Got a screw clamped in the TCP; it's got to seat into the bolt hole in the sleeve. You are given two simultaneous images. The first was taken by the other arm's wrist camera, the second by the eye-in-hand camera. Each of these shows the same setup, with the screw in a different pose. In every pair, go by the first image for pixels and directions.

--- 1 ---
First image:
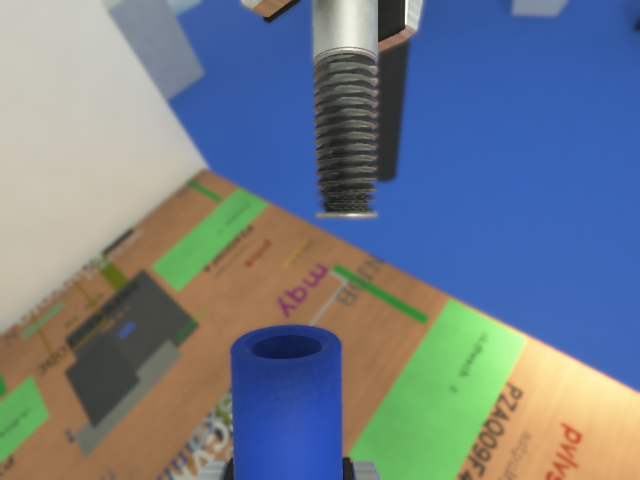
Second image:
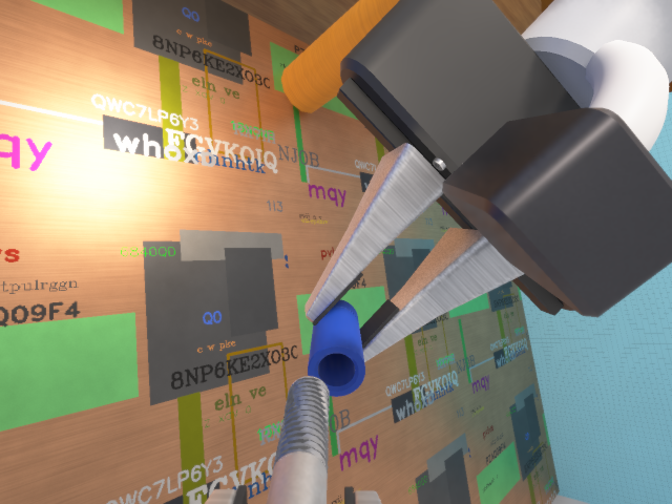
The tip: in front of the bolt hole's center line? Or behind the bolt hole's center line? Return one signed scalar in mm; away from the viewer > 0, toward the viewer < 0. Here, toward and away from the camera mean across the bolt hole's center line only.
0

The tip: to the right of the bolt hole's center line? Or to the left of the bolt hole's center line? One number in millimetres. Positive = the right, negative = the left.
10
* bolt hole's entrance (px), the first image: (286, 341)

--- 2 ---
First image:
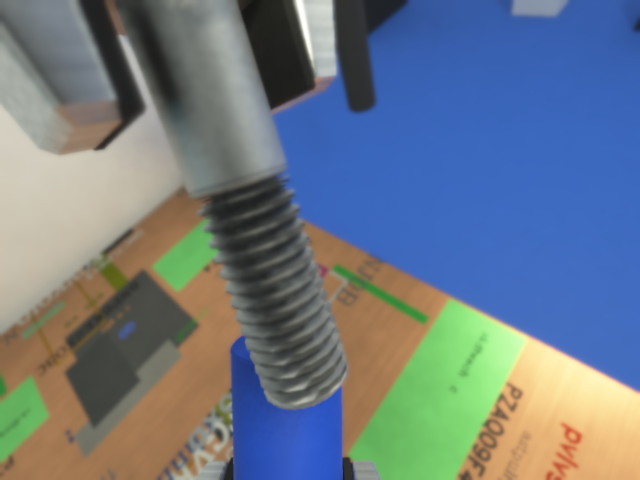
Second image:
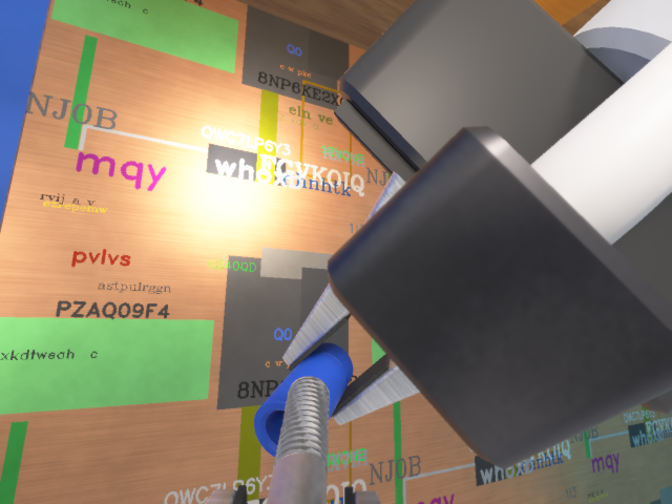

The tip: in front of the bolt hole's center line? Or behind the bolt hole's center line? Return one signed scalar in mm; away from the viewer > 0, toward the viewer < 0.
-16

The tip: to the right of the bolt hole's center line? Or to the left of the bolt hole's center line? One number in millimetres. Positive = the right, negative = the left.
3
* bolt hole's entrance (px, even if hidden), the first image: (286, 341)

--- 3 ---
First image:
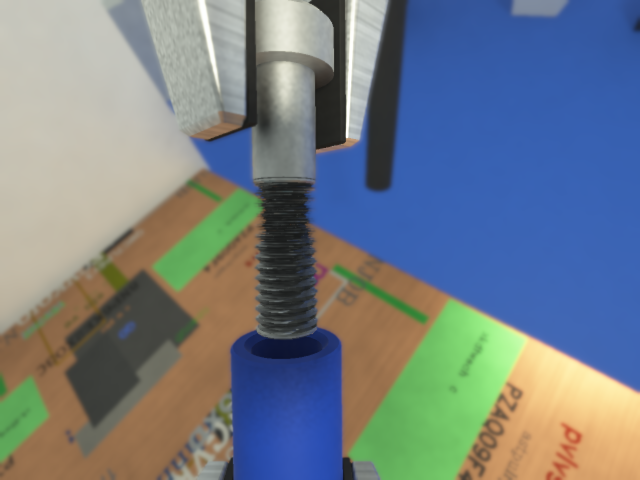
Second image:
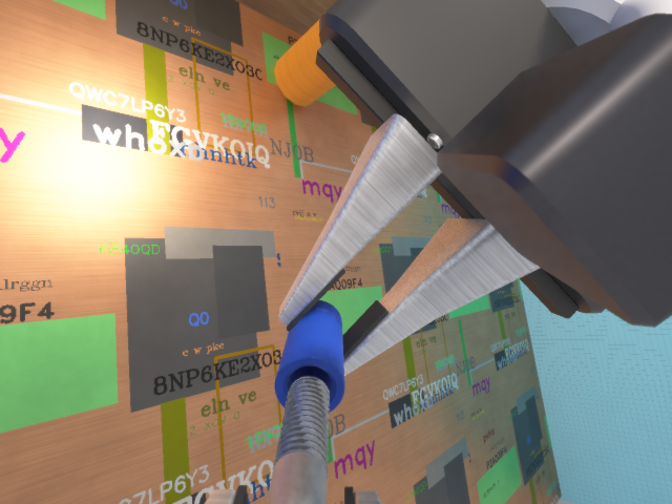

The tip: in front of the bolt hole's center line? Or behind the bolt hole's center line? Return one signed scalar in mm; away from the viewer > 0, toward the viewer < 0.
0

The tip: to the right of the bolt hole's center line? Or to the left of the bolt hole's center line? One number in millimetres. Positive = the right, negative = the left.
0
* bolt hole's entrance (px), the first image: (286, 341)

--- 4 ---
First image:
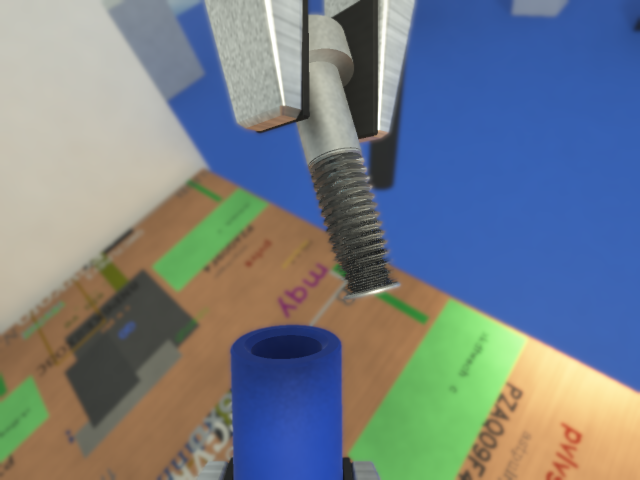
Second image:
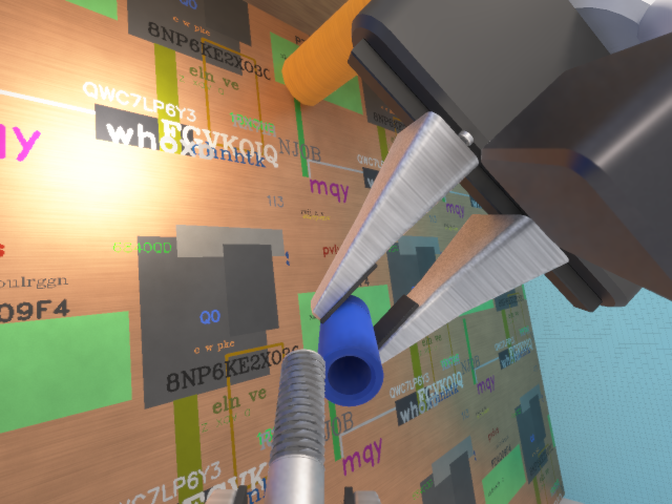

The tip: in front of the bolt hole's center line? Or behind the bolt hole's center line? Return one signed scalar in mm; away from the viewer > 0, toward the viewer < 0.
2

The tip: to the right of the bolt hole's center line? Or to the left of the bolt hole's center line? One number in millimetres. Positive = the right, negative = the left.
14
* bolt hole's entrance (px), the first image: (286, 341)

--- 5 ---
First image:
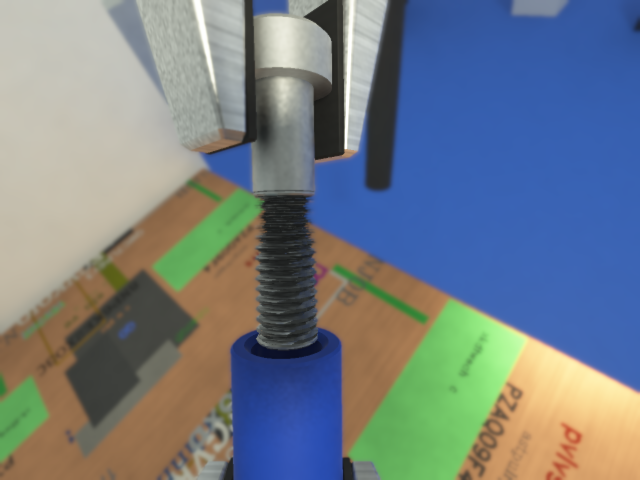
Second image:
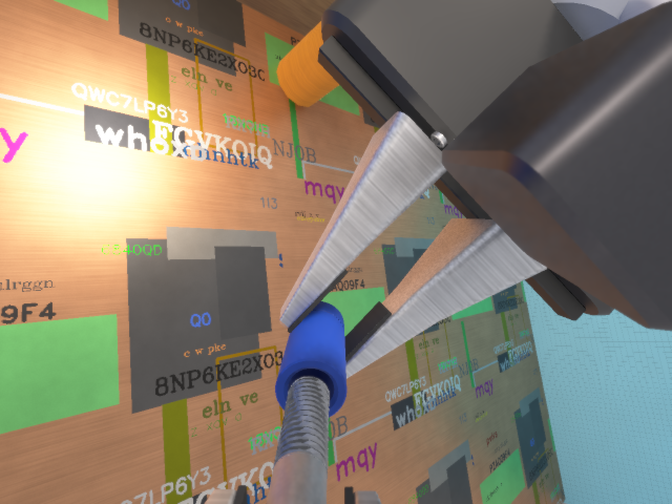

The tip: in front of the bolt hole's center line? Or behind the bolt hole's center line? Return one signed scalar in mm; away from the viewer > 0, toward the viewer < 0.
1

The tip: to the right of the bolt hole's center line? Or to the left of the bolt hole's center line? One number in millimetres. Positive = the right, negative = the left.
0
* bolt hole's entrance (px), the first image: (286, 341)
